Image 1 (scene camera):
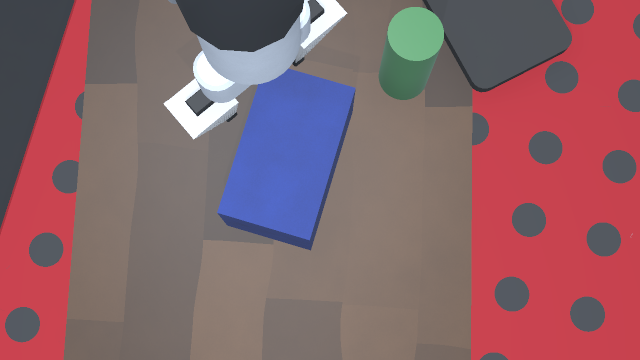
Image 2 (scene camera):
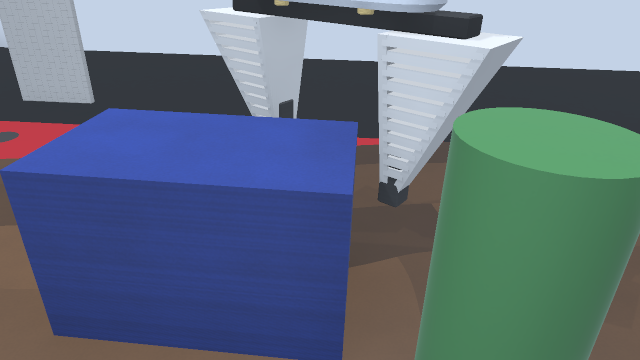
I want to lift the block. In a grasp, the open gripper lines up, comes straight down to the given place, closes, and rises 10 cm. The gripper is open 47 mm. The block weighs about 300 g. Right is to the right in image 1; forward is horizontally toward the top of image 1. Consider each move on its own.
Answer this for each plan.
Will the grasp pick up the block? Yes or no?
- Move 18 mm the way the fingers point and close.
No
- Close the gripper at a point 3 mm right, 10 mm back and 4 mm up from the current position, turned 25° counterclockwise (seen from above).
No
